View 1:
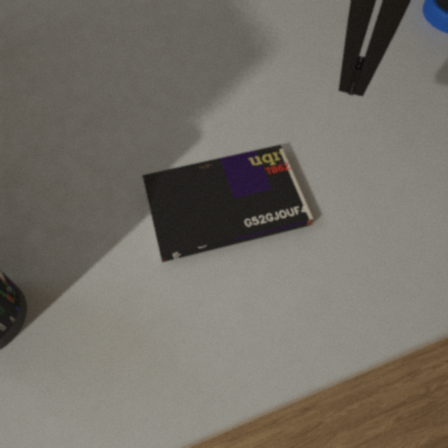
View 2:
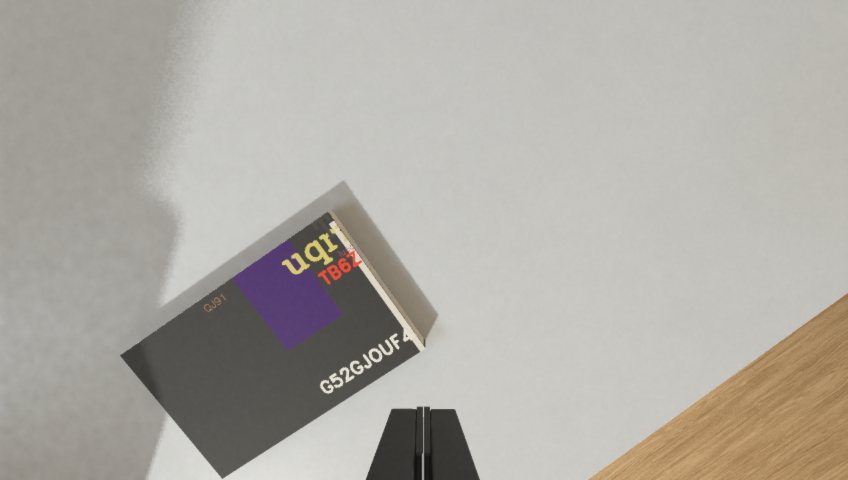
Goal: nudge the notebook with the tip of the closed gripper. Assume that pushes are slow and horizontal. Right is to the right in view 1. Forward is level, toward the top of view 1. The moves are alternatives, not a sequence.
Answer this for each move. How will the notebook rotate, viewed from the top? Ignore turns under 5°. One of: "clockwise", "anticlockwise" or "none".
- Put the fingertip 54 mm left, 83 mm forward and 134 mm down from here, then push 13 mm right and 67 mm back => clockwise
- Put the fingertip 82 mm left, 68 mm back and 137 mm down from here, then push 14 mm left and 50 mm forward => clockwise
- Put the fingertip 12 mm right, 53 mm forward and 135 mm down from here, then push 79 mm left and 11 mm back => anticlockwise
